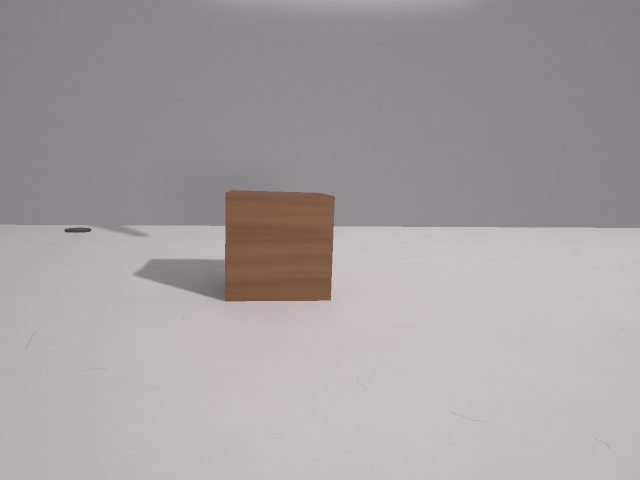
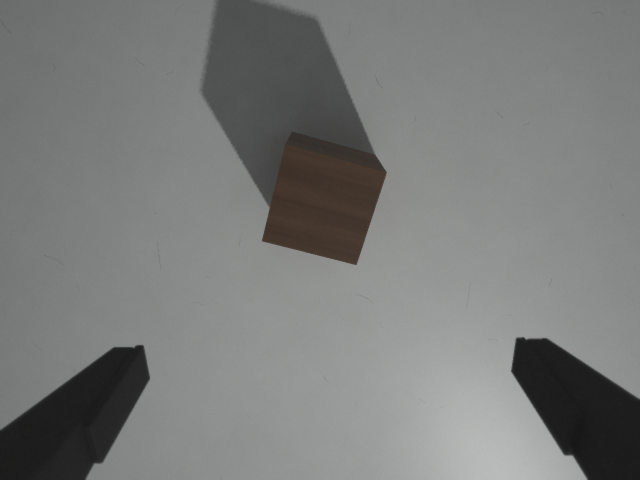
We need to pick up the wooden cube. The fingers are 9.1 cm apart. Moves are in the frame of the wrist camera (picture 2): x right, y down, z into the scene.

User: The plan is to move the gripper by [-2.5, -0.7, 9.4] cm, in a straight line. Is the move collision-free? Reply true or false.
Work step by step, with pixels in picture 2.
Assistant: Path of the gripper's tip: [329, 357] to [270, 288]
Height above the table: 13.2 cm to 4.2 cm
Nothing is in the way.
Answer: true
